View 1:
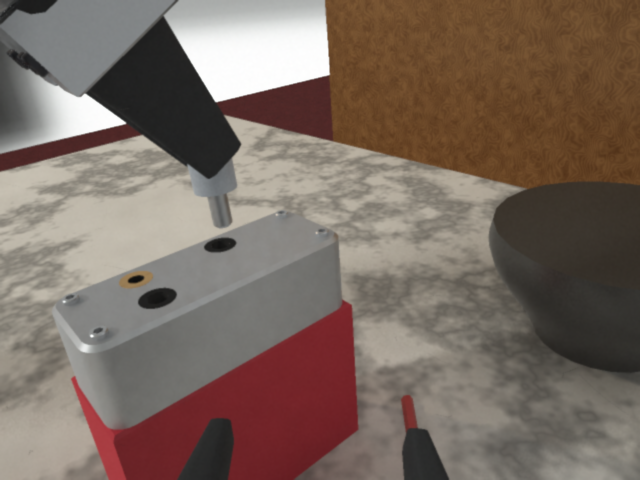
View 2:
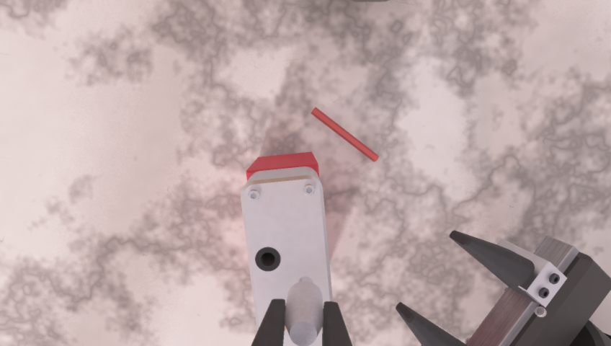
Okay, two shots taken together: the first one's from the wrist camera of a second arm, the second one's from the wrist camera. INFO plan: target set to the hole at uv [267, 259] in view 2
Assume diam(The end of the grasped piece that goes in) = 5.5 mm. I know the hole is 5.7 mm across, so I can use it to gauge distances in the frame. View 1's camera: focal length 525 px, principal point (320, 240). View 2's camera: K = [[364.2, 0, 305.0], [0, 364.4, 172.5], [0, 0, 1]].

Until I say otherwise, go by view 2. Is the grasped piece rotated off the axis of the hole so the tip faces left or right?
Right

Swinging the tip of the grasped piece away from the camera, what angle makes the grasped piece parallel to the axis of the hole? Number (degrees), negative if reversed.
1

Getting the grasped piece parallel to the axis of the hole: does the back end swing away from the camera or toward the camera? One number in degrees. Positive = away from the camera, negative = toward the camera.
-1

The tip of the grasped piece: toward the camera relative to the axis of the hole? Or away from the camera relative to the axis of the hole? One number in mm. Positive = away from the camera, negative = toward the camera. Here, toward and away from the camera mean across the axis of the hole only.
2.9

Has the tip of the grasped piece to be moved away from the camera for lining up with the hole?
No
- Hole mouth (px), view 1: (220, 244)
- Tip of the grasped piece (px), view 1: (223, 225)
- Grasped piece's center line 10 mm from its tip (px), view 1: (216, 192)
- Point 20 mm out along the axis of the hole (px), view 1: (209, 186)
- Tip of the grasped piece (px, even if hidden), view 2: (305, 282)
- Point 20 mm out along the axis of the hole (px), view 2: (263, 281)
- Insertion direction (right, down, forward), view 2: [-0.03, -0.15, 0.99]
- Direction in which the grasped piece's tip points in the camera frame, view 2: [0.02, -0.17, 0.99]
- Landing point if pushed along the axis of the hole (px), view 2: (304, 267)
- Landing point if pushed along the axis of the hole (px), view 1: (230, 266)

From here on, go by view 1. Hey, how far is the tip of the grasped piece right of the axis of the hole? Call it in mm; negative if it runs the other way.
1.9

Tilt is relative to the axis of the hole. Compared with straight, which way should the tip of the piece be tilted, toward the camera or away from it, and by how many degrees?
Away from the camera, 2°

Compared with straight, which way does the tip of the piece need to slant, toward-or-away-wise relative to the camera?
Away from the camera
